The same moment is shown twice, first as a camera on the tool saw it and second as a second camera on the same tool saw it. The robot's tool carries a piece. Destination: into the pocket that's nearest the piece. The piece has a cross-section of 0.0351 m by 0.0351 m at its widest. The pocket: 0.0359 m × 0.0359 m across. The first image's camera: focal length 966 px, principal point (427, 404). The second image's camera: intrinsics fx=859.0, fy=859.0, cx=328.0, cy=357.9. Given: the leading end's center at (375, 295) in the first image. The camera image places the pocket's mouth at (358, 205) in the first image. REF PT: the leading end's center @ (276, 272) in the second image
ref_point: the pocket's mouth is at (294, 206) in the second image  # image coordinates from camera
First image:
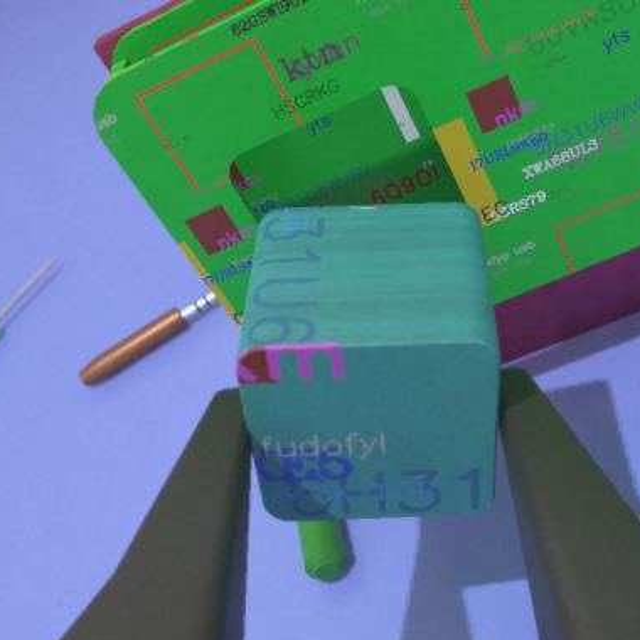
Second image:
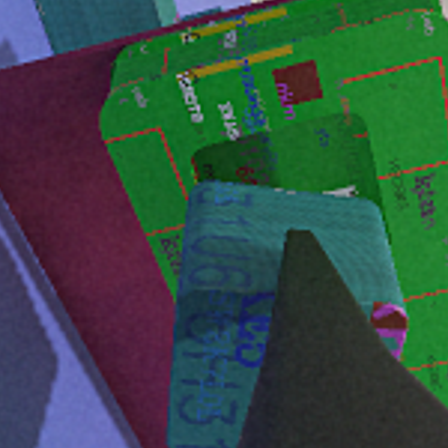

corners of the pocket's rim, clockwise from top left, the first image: (218, 164), (407, 76), (485, 243), (316, 314)
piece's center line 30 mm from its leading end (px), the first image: (374, 419)
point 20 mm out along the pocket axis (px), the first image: (362, 266)
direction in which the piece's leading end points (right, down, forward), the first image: [-0.04, -0.68, 0.73]
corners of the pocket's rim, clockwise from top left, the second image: (184, 151), (362, 106), (393, 254), (236, 291)
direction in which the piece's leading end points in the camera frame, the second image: [-0.07, -0.62, 0.78]
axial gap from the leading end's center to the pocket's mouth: 2.17 cm
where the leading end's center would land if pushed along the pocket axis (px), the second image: (271, 210)
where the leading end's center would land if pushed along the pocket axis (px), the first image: (369, 227)

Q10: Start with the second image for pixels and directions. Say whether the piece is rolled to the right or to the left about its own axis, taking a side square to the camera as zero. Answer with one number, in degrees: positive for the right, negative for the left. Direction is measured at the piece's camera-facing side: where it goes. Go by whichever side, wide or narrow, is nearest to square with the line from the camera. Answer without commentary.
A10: 10

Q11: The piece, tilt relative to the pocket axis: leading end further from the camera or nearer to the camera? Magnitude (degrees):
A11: further, 3°

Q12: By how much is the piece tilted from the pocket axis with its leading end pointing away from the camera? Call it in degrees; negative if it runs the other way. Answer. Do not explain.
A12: 3

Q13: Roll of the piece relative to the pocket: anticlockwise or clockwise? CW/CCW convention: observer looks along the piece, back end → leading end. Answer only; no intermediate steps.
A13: clockwise

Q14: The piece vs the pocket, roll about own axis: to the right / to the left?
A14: right

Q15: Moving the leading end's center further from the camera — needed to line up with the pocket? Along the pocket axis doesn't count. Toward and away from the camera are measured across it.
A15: no
